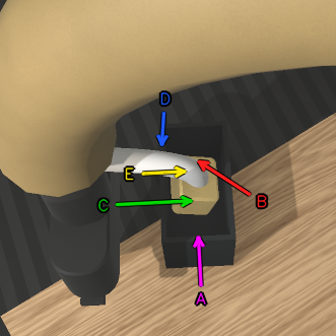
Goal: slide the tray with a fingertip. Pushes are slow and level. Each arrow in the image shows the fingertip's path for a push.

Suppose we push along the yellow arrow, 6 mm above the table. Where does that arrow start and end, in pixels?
From [143, 173] to [184, 171]

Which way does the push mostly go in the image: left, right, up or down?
right

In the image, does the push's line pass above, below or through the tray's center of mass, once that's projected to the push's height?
Above it

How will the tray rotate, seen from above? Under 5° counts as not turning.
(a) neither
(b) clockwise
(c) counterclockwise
b
